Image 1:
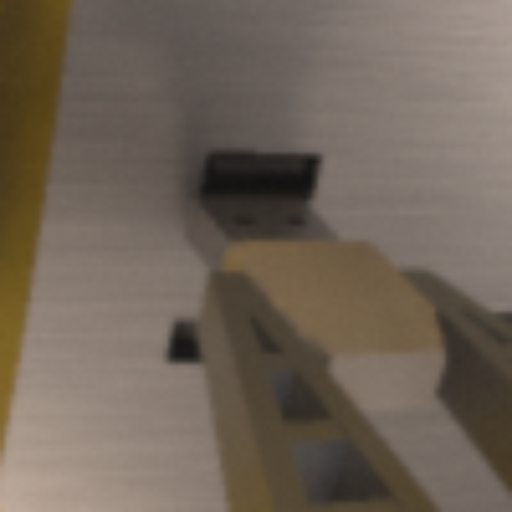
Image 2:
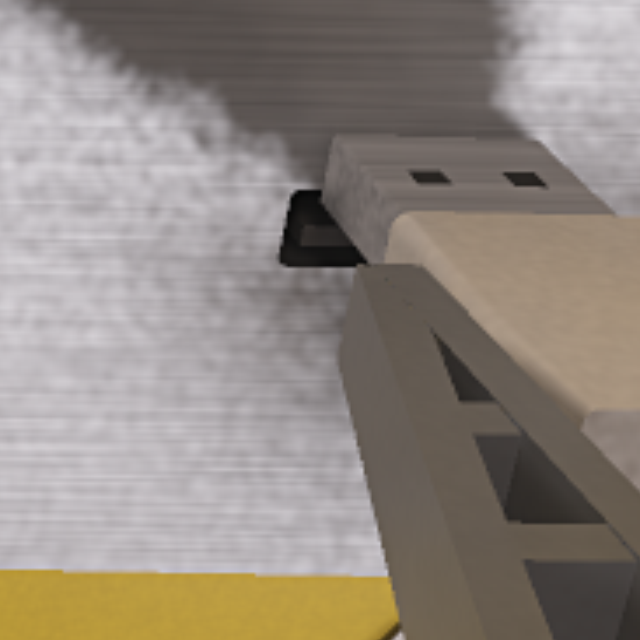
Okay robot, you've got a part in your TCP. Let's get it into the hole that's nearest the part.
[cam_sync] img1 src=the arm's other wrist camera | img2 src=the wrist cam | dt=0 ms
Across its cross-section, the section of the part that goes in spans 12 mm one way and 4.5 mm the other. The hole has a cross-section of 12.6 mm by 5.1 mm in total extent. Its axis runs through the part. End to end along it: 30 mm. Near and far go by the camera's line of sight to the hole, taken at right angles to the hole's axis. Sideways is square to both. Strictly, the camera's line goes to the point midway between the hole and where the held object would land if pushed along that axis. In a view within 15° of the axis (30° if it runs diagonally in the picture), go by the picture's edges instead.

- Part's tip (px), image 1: (242, 216)
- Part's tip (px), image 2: (427, 170)

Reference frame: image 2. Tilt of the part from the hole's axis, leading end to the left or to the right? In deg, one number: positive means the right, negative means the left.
+1

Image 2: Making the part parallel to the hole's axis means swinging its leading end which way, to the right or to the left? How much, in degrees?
Left, 1°
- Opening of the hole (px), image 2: (390, 230)
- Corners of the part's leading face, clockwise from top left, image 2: (331, 133), (539, 137), (522, 207), (318, 202)
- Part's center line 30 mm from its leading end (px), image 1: (382, 380)
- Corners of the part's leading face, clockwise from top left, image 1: (190, 195), (300, 195), (291, 237), (182, 238)

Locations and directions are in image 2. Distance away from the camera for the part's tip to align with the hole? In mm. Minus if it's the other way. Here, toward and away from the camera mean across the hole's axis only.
+1.8
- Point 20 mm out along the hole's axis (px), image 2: (547, 411)
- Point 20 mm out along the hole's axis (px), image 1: (350, 275)
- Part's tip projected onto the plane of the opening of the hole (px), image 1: (241, 215)
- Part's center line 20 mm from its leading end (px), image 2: (589, 345)
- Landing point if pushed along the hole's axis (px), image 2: (426, 168)
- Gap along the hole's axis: 0.2 mm
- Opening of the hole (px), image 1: (261, 177)
